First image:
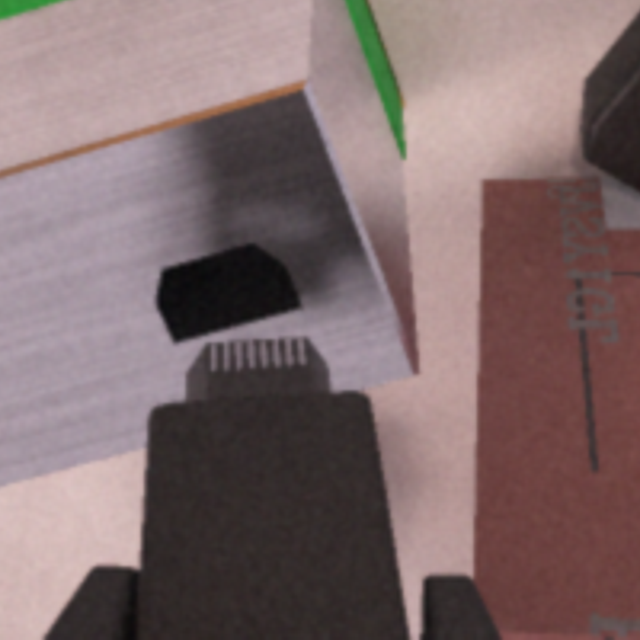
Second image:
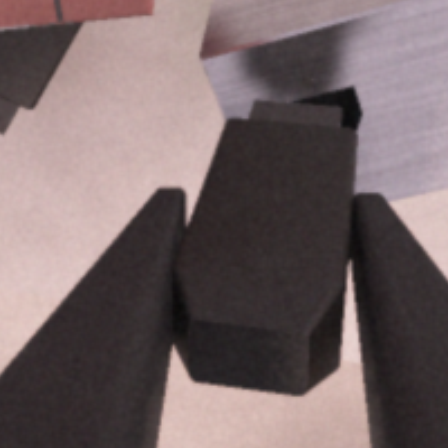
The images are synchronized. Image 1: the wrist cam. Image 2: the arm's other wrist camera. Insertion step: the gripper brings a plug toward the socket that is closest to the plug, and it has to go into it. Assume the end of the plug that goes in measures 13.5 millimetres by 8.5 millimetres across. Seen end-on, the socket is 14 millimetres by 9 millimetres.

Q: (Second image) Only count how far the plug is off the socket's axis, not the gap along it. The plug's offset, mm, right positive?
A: -3.8 mm

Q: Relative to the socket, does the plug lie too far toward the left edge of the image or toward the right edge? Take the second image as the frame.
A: It lies too far toward the left edge.

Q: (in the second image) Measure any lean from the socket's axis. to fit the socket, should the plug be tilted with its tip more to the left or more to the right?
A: left

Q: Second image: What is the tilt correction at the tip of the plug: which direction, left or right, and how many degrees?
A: Left, 6°

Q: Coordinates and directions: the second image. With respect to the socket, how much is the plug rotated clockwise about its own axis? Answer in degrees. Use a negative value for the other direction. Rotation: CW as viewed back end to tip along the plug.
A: 19

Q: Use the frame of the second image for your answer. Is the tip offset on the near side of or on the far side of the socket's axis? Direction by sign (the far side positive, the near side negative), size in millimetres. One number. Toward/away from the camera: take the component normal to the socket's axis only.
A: -3.4

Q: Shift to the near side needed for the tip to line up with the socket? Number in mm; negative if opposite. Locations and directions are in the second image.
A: -3.4

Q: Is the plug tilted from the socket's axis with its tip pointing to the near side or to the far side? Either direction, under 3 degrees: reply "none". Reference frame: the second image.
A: none
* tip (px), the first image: x=257, y=374
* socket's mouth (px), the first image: x=223, y=291
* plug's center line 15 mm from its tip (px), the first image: x=263, y=501
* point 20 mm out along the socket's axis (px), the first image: x=201, y=441
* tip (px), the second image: x=297, y=126
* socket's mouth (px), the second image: x=320, y=119
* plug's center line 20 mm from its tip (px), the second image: x=281, y=201
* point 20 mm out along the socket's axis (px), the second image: x=323, y=190
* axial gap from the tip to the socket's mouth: 8.0 mm
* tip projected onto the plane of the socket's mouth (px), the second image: x=297, y=101
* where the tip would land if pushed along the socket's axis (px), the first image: x=262, y=318

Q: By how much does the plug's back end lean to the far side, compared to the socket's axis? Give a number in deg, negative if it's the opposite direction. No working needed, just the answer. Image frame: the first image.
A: 0
